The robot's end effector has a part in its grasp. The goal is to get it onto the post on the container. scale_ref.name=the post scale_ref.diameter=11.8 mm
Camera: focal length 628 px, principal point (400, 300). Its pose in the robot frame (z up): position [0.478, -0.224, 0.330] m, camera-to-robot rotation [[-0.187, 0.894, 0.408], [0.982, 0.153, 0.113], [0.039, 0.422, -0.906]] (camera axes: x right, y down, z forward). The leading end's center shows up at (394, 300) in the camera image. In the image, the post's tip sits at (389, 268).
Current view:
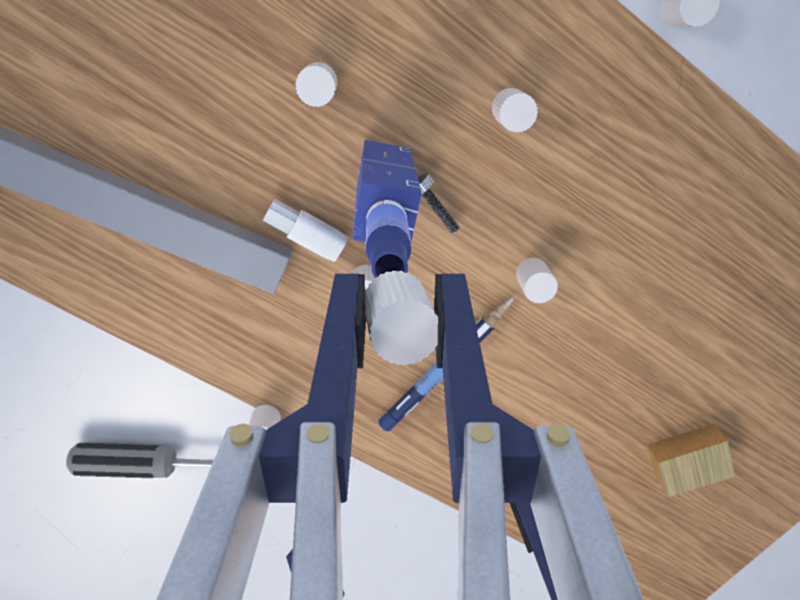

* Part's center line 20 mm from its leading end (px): (404, 329)
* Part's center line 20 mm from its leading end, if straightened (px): (397, 333)
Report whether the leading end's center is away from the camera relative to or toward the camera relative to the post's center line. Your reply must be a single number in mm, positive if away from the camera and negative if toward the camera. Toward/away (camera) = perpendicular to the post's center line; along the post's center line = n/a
0.1
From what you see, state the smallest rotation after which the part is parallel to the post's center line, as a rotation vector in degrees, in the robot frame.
[5, 4, 0]
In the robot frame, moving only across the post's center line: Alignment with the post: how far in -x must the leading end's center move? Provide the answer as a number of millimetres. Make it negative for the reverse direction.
-0.1
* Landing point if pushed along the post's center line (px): (392, 268)
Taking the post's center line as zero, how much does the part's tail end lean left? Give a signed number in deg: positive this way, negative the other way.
-5
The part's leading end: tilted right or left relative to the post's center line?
Left
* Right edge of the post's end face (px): (408, 266)
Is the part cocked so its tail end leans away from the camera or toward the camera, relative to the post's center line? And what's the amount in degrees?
Toward, 3 degrees
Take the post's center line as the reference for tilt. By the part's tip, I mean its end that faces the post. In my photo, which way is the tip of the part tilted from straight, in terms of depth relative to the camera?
Away from the camera
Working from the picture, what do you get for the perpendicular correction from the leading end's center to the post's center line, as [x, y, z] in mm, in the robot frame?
[0.1, -0.8, 0.0]
